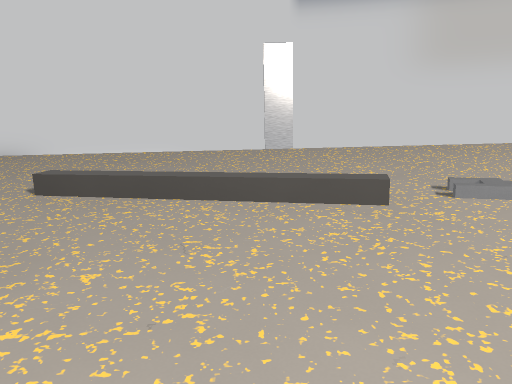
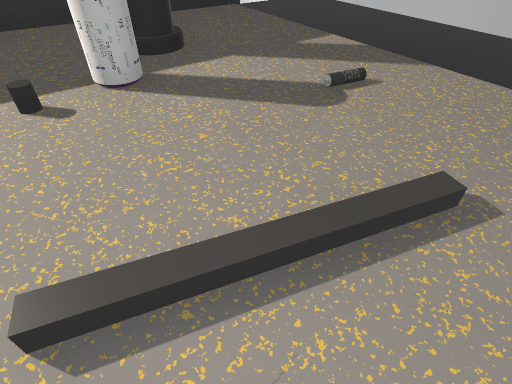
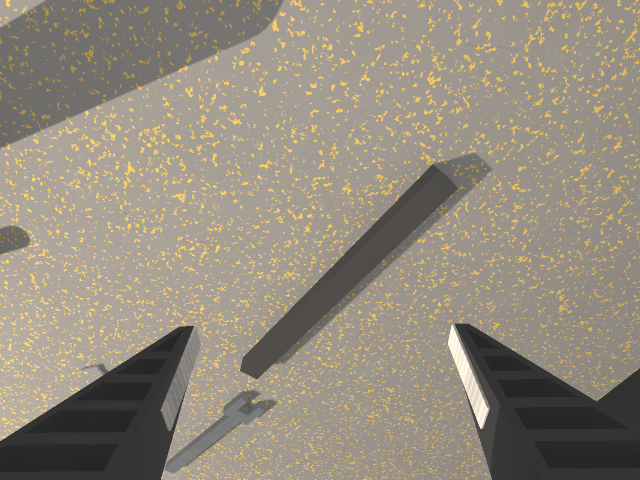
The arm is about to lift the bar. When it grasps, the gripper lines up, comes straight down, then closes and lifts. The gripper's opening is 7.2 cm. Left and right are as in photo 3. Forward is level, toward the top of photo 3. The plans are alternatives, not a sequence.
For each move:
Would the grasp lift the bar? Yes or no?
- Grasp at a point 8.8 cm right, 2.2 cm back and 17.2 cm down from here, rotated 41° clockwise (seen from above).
Yes
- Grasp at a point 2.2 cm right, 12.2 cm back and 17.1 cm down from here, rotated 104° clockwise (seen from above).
No
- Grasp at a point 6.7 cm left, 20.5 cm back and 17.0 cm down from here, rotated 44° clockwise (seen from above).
Yes
